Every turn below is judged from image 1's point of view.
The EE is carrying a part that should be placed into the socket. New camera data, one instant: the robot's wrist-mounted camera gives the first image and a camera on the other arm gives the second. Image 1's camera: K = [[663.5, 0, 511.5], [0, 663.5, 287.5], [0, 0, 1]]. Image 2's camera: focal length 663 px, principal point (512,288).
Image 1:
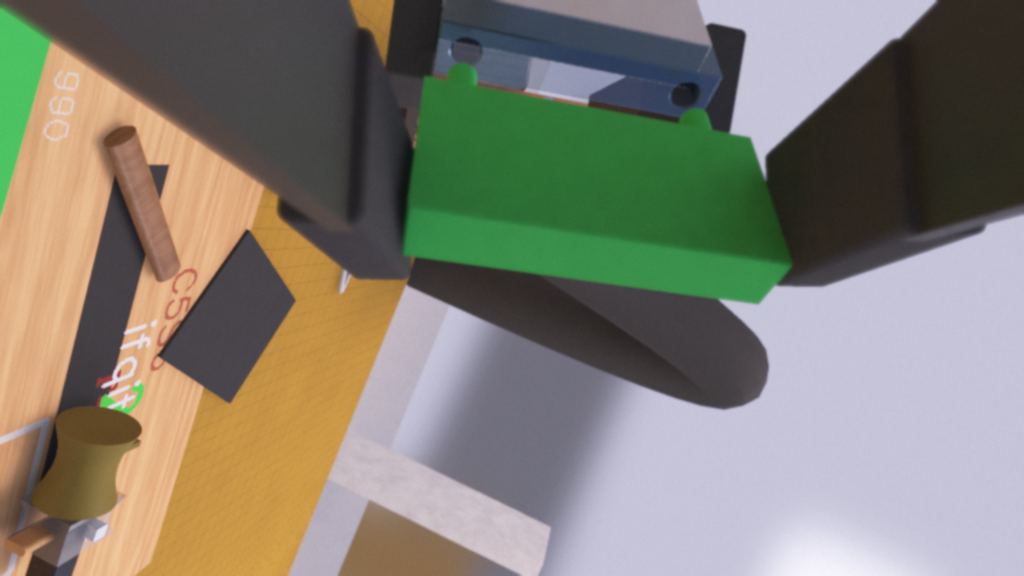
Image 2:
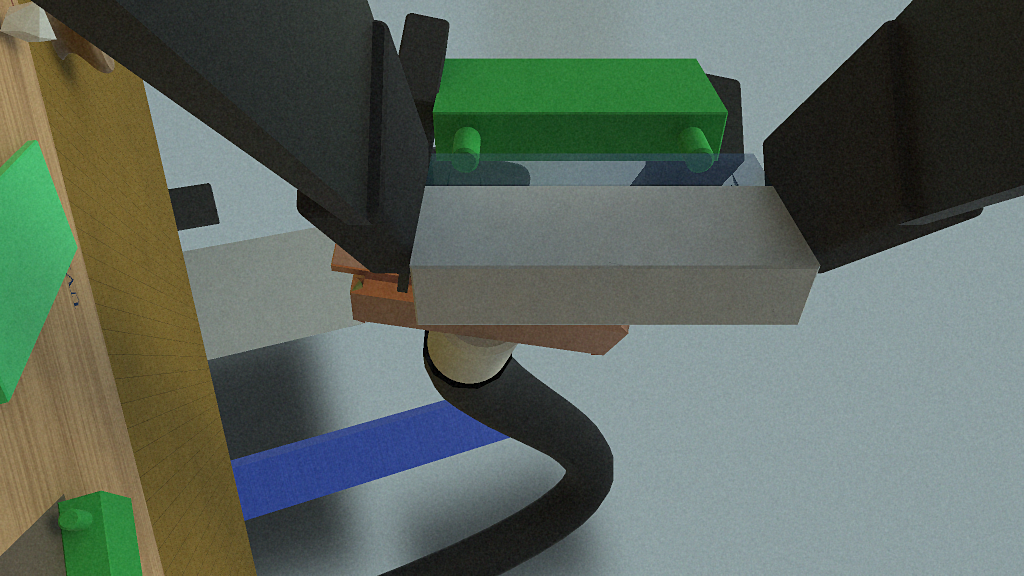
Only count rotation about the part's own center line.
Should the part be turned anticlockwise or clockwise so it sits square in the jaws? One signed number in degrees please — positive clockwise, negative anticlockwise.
-12

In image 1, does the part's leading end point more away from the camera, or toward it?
Away

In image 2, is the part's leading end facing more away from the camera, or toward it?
Toward
